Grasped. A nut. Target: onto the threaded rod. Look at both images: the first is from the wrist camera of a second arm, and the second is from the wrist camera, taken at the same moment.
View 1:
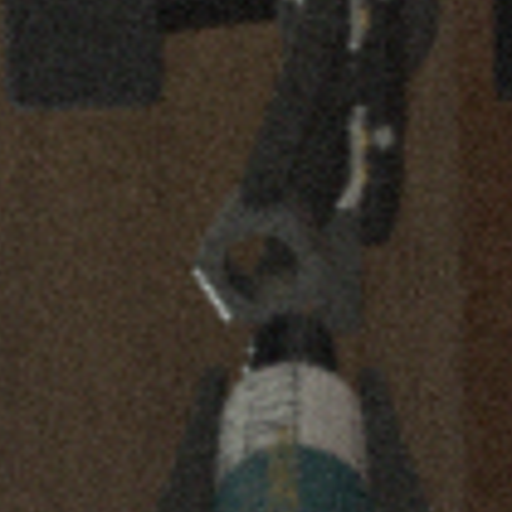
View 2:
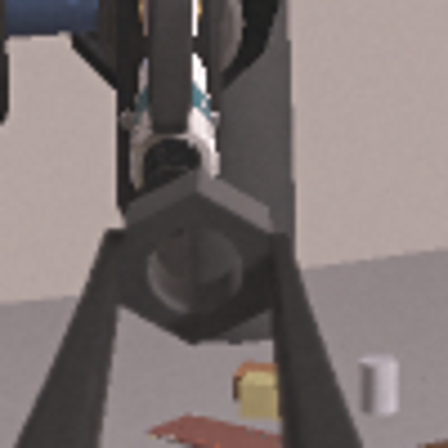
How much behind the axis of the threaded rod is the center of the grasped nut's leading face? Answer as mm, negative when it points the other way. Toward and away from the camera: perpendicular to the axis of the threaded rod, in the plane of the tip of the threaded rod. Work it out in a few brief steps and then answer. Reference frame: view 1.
View 1: leading end at (260, 268), threaded rod at (292, 349)
View 2: leading end at (197, 242), threaded rod at (173, 199)
Let g be the gap along the axis, d the offset away from view 1's camera, and s the offset to the right in view 1
s ≈ -4.2 mm
In view 1 it looks 11.0 mm out along the axis: 0.43 g - 0.9 d - 0.03 s = 11.0
In view 2 it looks 2.6 mm across the axis (right is positive): 1.0 d + 0.01 s = 2.6
Solving: g = 30.8 mm, d = 2.6 mm
Answer: 2.6
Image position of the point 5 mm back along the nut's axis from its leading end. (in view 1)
(263, 254)
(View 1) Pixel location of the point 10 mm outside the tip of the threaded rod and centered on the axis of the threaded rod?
(292, 314)
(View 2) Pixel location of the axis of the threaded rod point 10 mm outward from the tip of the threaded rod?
(174, 220)
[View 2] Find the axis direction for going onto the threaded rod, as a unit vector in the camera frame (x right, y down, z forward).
[-0.01, -0.16, 0.99]
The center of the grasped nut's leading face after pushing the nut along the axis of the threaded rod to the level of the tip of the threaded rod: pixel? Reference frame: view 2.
(192, 170)
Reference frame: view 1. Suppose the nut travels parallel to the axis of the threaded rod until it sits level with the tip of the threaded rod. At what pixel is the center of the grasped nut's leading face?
(254, 369)
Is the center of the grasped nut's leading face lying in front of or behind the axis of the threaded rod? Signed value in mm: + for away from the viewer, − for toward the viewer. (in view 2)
-4.1
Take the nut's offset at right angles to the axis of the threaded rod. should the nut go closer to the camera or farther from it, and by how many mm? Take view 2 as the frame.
farther from the camera, 4.1 mm
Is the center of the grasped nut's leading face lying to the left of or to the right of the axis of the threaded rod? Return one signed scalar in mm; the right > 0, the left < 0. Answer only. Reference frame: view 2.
2.7
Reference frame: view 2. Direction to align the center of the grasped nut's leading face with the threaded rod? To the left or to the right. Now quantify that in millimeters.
left, 2.7 mm
